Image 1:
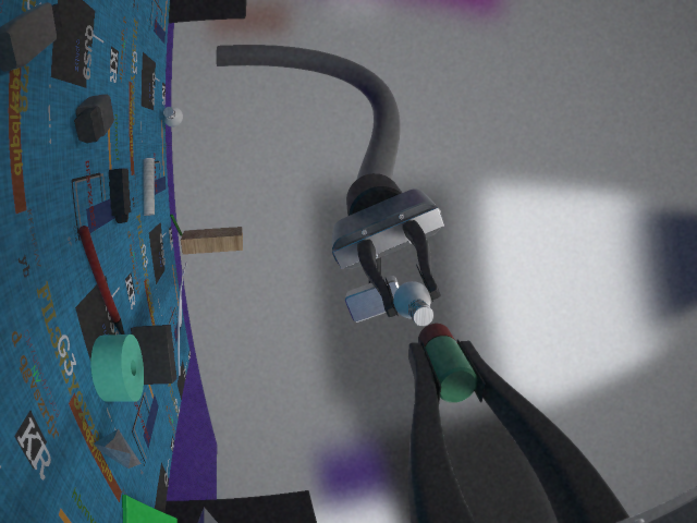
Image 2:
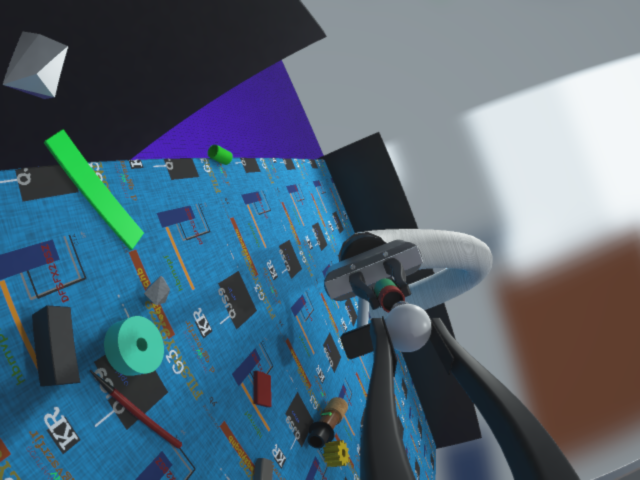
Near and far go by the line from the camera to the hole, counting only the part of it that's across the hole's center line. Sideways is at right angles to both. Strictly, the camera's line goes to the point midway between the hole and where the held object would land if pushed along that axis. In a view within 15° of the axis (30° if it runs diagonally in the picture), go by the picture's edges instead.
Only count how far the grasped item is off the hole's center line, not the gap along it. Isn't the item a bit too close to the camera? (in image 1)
No

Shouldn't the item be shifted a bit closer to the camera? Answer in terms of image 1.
Yes

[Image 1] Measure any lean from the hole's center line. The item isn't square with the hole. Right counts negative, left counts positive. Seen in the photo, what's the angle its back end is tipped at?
4°

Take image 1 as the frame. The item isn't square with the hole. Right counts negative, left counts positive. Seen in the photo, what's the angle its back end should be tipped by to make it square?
-4°

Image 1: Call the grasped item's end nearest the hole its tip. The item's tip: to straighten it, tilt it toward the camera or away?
Toward, by 3°.

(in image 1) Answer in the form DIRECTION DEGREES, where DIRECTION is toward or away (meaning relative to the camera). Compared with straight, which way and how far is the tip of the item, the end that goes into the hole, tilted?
away 3

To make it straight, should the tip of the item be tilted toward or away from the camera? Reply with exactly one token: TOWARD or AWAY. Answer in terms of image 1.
TOWARD
